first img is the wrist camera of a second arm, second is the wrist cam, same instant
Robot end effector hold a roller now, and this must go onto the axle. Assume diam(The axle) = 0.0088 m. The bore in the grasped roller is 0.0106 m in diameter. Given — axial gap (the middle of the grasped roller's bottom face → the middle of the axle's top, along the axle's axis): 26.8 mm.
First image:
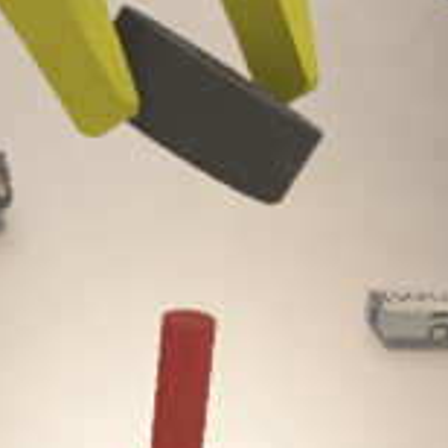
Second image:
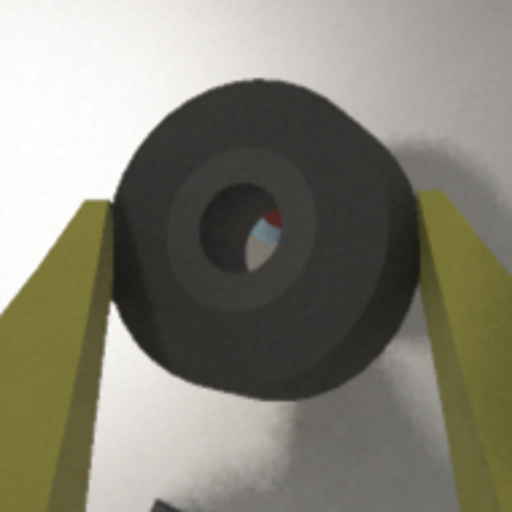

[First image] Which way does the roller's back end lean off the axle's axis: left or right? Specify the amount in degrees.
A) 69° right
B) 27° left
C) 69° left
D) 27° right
D

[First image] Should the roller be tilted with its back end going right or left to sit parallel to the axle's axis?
left

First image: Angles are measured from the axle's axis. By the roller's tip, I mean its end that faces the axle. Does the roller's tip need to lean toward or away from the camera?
It needs to lean away from the camera.

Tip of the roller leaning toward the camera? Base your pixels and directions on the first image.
Yes

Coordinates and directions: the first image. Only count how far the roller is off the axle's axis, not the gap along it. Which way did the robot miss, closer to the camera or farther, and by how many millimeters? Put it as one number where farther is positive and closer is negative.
+5 mm

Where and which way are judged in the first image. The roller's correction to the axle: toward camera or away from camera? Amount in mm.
Toward camera, 5 mm.

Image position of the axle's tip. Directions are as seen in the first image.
[189, 319]

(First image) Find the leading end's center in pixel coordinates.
[178, 142]

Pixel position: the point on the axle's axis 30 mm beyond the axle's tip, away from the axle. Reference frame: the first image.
[207, 133]

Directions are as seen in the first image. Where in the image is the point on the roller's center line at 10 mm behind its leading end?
[213, 87]

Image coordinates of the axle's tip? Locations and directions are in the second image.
[284, 198]

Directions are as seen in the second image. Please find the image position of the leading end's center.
[284, 250]

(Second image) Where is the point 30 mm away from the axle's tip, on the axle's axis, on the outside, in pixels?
[288, 197]

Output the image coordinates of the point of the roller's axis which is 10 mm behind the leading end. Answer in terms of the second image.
[251, 233]

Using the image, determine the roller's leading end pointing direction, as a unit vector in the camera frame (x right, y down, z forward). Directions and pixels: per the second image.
[0.43, 0.37, 0.82]

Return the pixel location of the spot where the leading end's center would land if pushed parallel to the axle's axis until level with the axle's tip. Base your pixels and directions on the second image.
[281, 244]

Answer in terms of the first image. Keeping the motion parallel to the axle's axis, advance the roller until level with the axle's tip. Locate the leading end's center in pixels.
[163, 305]

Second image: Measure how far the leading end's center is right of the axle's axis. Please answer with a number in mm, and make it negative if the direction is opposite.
0

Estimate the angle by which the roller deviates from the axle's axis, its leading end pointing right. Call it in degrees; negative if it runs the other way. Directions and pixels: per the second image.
24
